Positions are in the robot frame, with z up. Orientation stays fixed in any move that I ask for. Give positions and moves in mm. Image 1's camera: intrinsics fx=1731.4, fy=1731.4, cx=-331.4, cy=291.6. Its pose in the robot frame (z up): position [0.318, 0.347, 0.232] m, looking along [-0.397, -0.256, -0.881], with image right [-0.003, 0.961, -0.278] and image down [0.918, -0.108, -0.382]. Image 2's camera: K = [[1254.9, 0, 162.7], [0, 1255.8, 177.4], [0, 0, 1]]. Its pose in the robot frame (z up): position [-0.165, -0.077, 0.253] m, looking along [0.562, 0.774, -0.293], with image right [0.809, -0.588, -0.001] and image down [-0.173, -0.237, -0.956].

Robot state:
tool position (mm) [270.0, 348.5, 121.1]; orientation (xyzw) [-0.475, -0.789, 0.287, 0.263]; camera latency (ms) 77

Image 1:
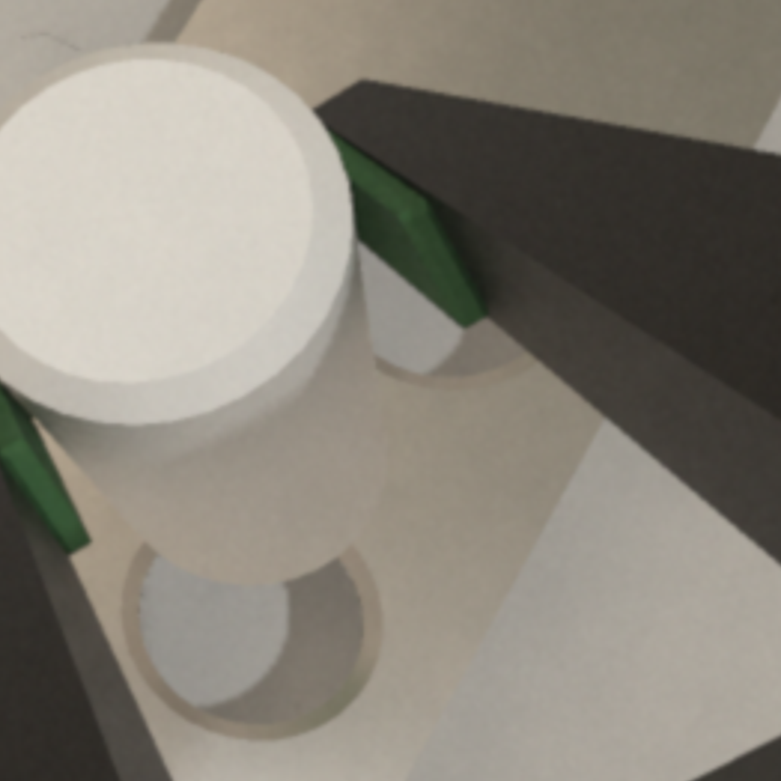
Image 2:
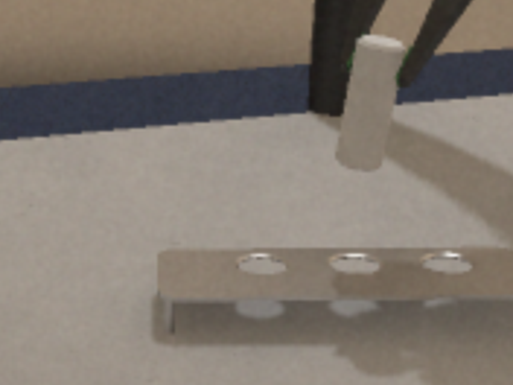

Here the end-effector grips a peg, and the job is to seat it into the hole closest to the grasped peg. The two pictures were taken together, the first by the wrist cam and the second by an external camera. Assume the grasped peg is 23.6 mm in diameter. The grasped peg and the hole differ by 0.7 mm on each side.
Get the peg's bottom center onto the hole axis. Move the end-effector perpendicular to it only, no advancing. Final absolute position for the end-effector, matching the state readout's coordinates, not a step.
[272.5, 349.3, 121.1]
